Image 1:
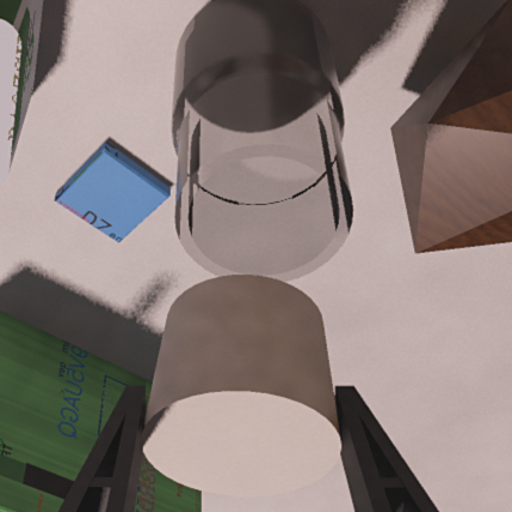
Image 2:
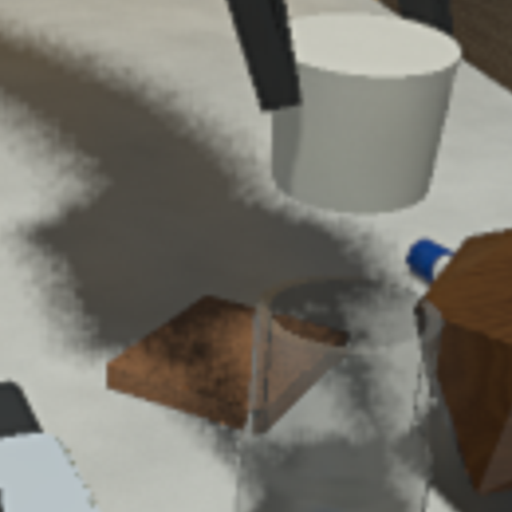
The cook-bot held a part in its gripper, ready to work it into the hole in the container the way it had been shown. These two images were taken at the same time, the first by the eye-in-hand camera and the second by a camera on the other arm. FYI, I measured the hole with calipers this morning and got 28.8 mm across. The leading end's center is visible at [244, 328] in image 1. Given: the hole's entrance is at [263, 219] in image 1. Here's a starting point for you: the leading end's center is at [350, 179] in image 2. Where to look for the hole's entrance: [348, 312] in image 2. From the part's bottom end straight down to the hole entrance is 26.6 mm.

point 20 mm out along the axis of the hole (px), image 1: [268, 293]
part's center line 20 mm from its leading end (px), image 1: [241, 429]
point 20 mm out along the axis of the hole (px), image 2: [358, 208]
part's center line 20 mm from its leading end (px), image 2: [363, 63]
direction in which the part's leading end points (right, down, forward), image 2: [-0.05, 0.83, 0.55]
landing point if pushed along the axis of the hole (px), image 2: [337, 321]
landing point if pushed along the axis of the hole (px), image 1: [240, 227]

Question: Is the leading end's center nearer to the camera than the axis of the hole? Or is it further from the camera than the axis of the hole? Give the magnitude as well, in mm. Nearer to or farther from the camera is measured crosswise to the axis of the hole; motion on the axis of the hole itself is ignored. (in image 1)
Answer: further, 1.5 mm

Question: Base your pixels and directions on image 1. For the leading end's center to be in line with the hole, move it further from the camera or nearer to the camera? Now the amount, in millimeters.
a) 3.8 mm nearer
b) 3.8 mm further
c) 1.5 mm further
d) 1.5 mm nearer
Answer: d

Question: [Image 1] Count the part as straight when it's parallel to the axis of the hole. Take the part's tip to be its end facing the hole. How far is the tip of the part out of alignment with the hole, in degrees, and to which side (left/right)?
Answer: 3 degrees, right

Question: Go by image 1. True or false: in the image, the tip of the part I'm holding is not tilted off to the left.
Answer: True

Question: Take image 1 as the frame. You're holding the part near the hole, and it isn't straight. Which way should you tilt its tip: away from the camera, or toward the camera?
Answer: away

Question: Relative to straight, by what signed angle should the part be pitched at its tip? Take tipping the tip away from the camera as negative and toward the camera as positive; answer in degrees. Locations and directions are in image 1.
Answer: -4°
